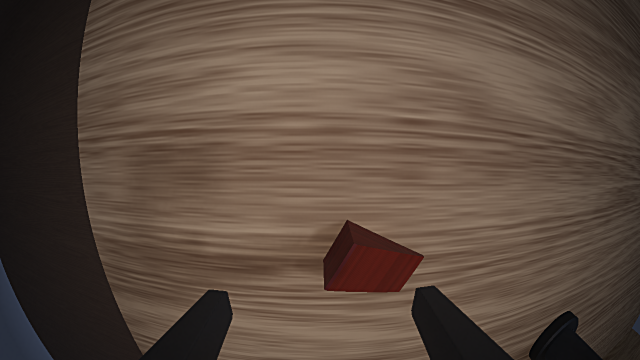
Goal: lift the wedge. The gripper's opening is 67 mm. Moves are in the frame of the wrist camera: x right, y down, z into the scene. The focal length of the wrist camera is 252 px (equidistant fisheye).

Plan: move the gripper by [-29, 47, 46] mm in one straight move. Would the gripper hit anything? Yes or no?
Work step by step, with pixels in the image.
Path of the gripper's tip: [321, 306] to [270, 335]
Height above the table: 80 mm to 44 mm
Nothing is in the way.
Answer: No
